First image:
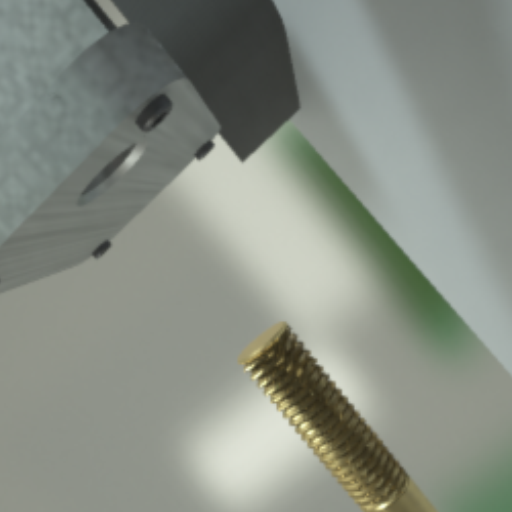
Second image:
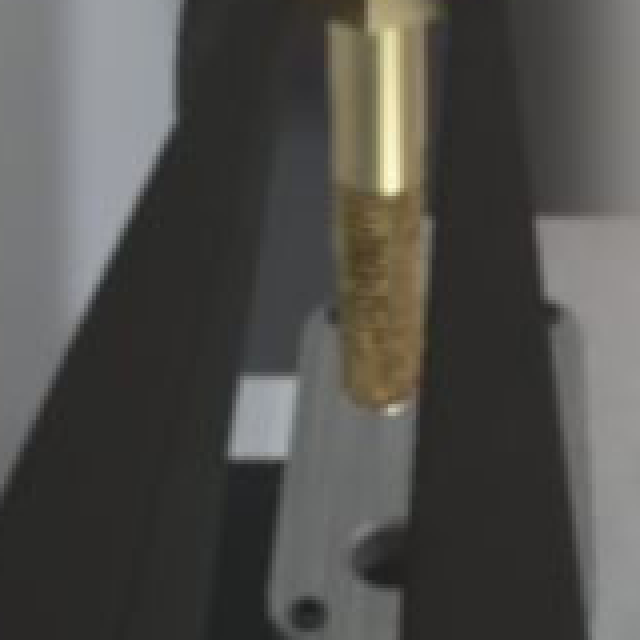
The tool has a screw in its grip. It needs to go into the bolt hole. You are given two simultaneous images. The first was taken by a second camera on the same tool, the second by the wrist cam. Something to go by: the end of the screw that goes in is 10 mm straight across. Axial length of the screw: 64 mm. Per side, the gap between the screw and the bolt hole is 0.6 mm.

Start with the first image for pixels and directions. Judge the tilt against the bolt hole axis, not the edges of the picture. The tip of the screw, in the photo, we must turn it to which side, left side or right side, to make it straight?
left
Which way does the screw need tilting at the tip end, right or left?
Left
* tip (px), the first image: [260, 340]
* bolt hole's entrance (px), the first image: [112, 173]
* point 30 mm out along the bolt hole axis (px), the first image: [255, 335]
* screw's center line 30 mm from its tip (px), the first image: [375, 480]
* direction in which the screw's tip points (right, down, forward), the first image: [-0.63, -0.73, -0.26]
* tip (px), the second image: [381, 384]
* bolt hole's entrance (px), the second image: [393, 552]
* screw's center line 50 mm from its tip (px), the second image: [376, 26]
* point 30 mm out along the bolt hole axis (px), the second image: [382, 389]
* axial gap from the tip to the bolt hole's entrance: 31 mm
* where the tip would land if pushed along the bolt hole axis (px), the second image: [392, 553]
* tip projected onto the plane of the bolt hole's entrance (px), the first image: [112, 173]
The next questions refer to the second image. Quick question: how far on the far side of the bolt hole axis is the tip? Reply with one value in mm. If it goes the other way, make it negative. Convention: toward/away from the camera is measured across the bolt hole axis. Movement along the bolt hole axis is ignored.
0
